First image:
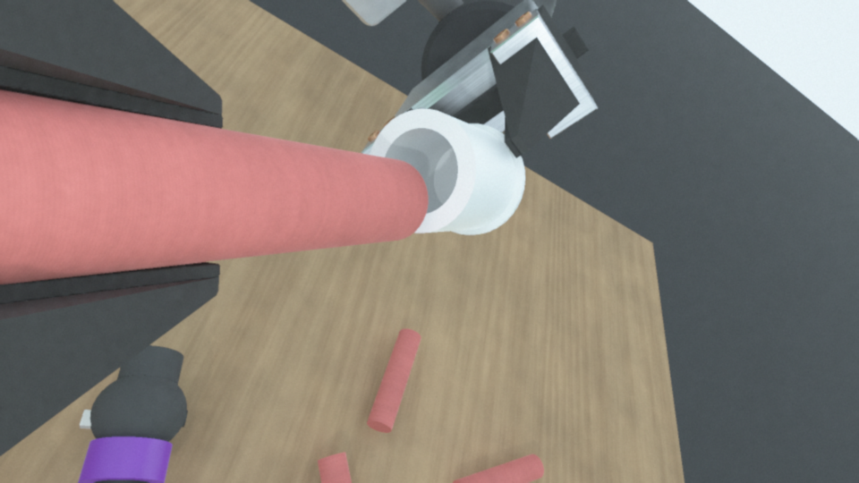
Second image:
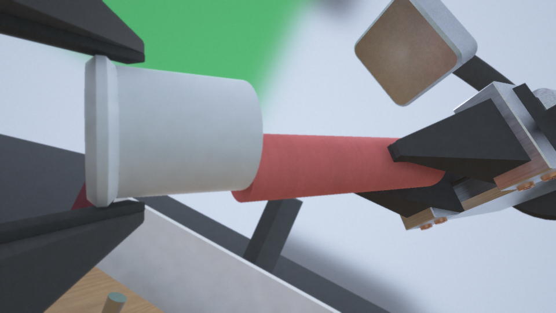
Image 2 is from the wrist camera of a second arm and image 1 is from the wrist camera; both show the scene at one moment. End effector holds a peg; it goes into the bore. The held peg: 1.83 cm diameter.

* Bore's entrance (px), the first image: (418, 171)
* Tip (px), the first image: (392, 200)
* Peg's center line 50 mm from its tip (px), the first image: (200, 194)
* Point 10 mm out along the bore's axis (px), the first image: (395, 167)
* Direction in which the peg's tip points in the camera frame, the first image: [0.45, -0.06, 0.89]
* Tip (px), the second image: (239, 167)
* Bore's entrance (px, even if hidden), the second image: (238, 135)
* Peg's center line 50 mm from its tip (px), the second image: (374, 163)
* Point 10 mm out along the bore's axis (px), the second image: (273, 136)
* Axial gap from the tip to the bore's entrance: 1 mm
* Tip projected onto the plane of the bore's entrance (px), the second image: (234, 167)
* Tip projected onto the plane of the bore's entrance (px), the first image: (395, 200)
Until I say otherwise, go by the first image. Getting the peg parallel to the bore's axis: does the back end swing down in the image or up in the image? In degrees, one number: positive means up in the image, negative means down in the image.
1
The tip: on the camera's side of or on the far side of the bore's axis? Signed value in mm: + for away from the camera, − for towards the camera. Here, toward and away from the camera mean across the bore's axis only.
5
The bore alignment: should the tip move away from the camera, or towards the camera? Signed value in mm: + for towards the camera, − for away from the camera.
5
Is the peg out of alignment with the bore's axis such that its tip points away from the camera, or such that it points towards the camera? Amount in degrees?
0°
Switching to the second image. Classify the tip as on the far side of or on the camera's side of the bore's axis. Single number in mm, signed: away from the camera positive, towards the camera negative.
3
